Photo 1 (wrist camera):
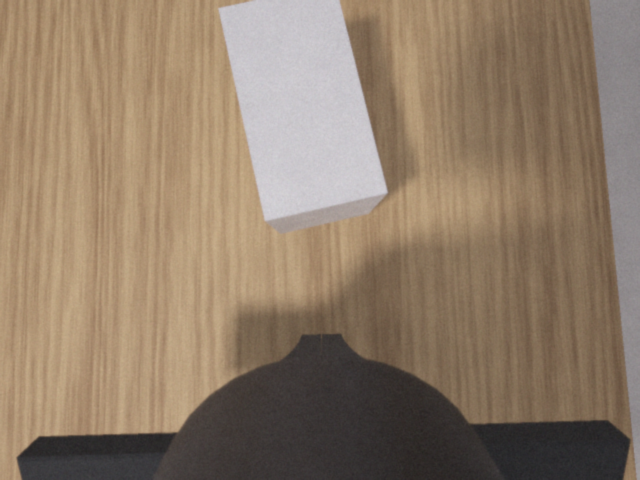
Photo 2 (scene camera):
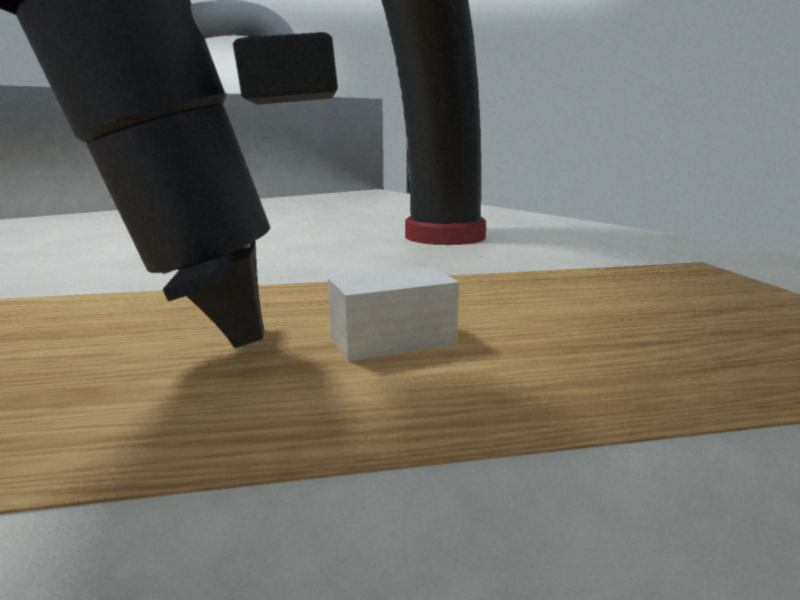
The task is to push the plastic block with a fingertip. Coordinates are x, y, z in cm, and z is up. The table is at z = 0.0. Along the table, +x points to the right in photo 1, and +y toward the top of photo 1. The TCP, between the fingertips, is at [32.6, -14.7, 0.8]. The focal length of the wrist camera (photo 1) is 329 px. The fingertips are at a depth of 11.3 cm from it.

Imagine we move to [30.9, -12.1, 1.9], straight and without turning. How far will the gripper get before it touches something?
All the way

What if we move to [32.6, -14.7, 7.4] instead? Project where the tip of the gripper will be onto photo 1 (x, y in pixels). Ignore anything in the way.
[325, 475]
